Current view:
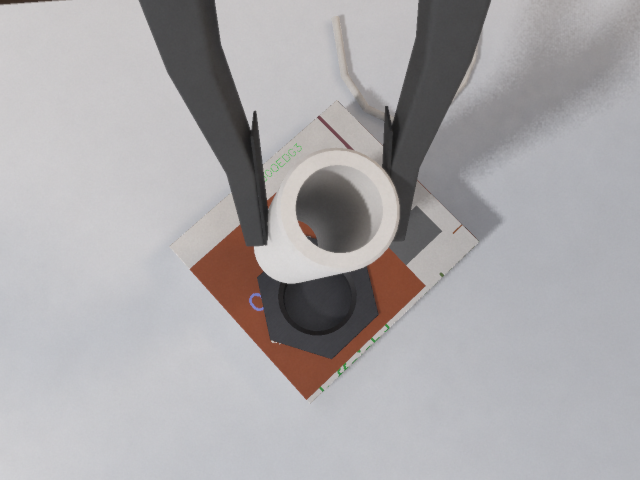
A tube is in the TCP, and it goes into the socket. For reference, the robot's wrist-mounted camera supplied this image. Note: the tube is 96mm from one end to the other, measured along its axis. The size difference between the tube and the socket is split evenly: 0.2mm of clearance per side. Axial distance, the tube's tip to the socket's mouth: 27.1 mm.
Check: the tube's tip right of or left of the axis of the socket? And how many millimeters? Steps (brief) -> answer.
Lower end at (291, 245), socket at (317, 295)
Gap along the axis ≈ 27.1 mm
Pushed straight in, it lands at (294, 258)
Its miss has a component of 22.7 px left
Scale that way ≈ 2.36 px/mm
Offset = 22.7 / 2.36 = 9.6 mm
Answer: left, 9.6 mm
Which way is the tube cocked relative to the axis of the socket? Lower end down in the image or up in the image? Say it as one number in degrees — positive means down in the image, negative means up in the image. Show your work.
Lower end at (291, 245)
50 mm back along its center line: (310, 231)
If it were straight, that would be at (283, 213)
The difference has a component of 17.0 px down in the image
At about 3.22 px/mm, that's 17.0 / 3.22 = 5.3 mm
Its back end leans asin(5.3 / 50) = 6° that way, so its lower end points up in the image
Answer: -6
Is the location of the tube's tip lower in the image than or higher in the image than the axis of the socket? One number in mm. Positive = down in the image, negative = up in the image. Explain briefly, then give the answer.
Lower end at (291, 245), socket at (317, 295)
Gap along the axis ≈ 27.1 mm
Pushed straight in, it lands at (294, 258)
Its miss has a component of 37.6 px up in the image
Scale that way ≈ 2.34 px/mm
Offset = 37.6 / 2.34 = 16.1 mm
Answer: -16.1
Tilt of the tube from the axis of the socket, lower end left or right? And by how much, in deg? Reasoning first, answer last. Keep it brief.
Lower end at (291, 245)
50 mm back along its center line: (310, 231)
If it were straight, that would be at (283, 213)
The difference has a component of 27.2 px right
At about 3.31 px/mm, that's 27.2 / 3.31 = 8.2 mm
Its back end leans asin(8.2 / 50) = 9° that way, so its lower end points left
Answer: left, 9°
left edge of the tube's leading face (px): (254, 245)
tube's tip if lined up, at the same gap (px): (316, 287)
